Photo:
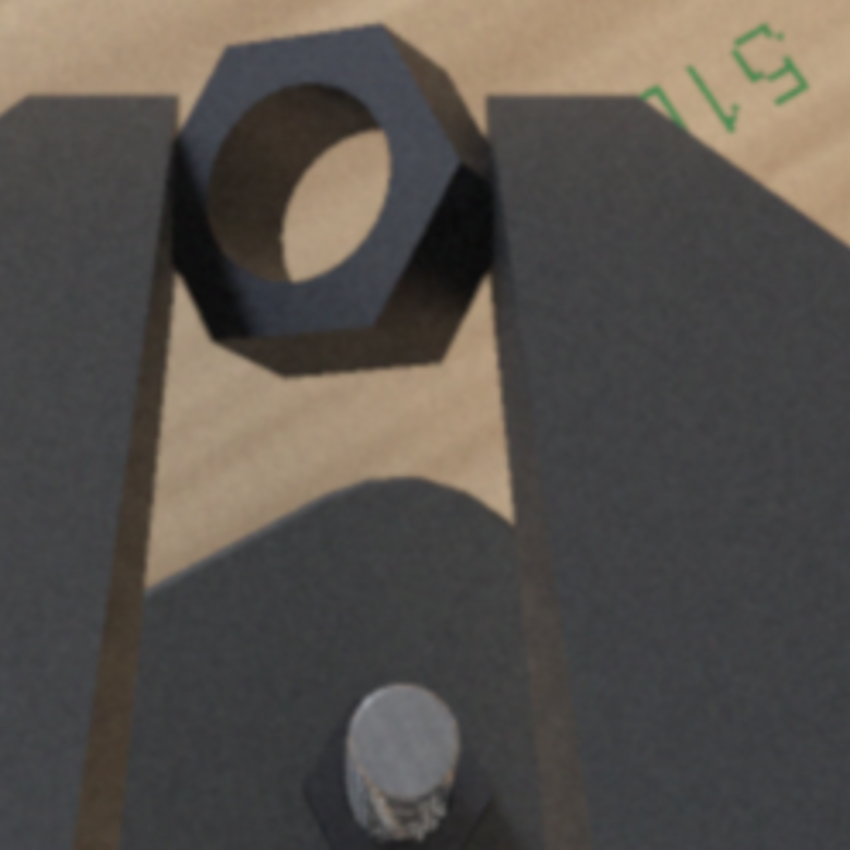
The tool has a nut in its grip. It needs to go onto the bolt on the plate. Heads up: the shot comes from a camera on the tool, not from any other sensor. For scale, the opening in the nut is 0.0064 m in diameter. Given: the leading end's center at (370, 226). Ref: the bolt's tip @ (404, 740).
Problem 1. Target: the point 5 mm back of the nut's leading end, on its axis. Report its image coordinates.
(298, 181)

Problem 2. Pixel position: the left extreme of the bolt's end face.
(349, 740)

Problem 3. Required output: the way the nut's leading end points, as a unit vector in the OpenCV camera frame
[0.46, 0.41, 0.79]

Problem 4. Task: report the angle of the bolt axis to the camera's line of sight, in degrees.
9°

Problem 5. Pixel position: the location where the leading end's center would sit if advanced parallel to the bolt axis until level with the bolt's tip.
(355, 671)

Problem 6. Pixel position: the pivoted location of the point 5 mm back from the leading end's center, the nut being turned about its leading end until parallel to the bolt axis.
(372, 175)

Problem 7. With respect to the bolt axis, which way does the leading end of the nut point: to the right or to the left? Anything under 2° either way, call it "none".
Right

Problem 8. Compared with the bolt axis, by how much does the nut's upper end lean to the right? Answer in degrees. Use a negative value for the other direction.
-27

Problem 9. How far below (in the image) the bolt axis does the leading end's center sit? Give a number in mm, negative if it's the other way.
-3.6

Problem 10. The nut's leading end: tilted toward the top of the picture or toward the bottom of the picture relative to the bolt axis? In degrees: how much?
0°

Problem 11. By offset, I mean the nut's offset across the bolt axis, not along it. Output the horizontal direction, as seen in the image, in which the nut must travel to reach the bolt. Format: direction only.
right

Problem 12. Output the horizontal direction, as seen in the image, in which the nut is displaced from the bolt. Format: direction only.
left
